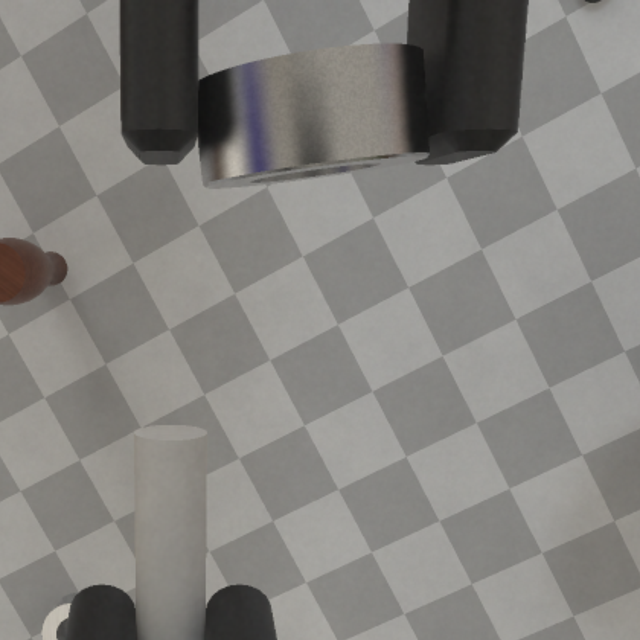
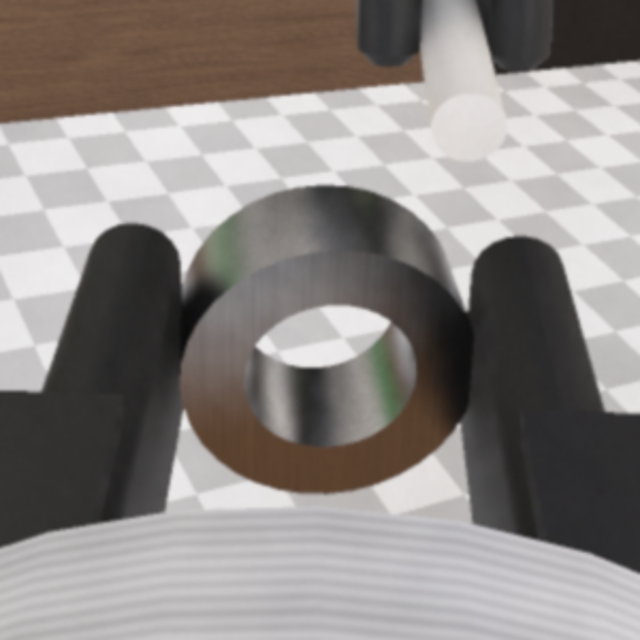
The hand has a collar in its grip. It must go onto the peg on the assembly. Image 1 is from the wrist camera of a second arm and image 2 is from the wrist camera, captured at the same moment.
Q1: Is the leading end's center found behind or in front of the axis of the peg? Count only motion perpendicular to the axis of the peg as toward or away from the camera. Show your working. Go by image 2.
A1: Image 2: leading end at (317,302), peg at (469,127)
Image 1: leading end at (314,173), peg at (170,432)
Let g be the gap along the axis, d the offset away from image 2's camera, and s the offset to the right in image 2
s ≈ -16.2 mm
In image 2 it looks 13.0 mm out along the axis: 0.46 g + 0.88 d + 0.11 s = 13.0
In image 1 it looks 28.7 mm out along the axis: 0.98 g + 0.21 d - 0.02 s = 28.7
Solving: g = 28.6 mm, d = 1.9 mm
Answer: Behind
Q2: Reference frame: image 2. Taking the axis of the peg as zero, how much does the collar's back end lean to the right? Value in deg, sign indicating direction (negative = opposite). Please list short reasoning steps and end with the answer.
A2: Leading end at (317,302)
10 mm back along its center line: (329,373)
If it were straight, that would be at (315,372)
The difference has a component of 14.8 px to the right
At about 12.0 px/mm, that's 14.8 / 12.0 = 1.2 mm
Its back end leans asin(1.2 / 10) = 7° that way, so its leading end points to the left
Answer: 7
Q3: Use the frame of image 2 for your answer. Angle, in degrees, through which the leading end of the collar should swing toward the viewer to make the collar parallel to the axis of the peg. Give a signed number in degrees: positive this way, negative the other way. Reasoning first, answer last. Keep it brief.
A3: If it were straight, the collar would be seen about 35° from end-on
It's seen about 36° from end-on
Its back end leans 36 - 35 = 1° away from the viewer, so its leading end points toward the viewer
Answer: -1
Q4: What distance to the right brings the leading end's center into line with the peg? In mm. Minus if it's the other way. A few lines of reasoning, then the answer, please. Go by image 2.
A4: Leading end at (317,302), peg at (469,127)
Gap along the axis ≈ 28.6 mm
Pushed straight on, it lands at (323,152)
Its miss has a component of 147.1 px to the left
Scale that way ≈ 9.06 px/mm
Offset = 147.1 / 9.06 = 16.2 mm
Answer: 16.2
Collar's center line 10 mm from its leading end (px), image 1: (305,78)
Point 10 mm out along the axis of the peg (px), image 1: (170,344)
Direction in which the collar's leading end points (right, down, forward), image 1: [0.12, 0.97, 0.21]
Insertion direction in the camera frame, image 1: [0.00, 0.98, 0.22]
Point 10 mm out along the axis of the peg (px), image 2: (477,172)
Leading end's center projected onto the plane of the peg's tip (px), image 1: (305,425)
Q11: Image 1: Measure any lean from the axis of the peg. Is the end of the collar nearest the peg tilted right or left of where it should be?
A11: right
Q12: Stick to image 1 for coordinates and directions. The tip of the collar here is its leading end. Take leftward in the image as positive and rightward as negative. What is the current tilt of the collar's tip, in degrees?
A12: -7°
